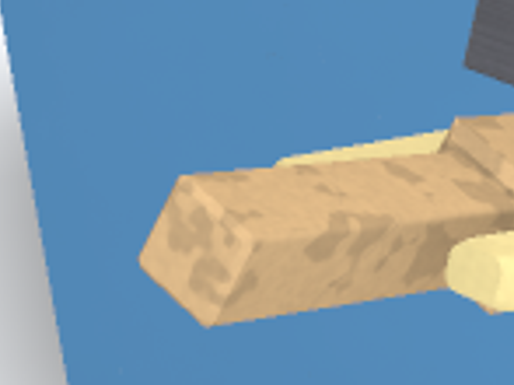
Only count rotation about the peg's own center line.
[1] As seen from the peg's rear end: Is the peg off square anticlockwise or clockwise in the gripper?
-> anticlockwise
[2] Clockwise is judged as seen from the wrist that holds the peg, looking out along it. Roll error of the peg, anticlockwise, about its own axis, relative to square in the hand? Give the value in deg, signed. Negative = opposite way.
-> 17.4
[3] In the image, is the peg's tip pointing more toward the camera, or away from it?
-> toward
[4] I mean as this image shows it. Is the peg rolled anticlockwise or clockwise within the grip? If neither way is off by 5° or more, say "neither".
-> clockwise
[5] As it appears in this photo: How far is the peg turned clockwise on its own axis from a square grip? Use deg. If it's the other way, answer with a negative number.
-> 17.4
